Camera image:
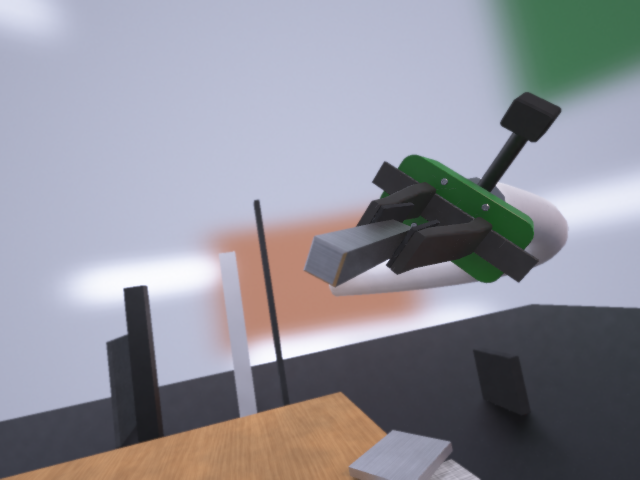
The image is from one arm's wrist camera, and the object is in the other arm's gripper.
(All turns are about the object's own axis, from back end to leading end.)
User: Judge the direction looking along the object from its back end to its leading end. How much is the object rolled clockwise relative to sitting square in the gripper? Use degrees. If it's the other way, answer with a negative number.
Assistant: 13

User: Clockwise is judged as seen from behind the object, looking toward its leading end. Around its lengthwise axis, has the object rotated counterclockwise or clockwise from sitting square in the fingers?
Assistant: Clockwise

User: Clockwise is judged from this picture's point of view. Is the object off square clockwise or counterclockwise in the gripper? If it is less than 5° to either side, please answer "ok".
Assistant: Counterclockwise
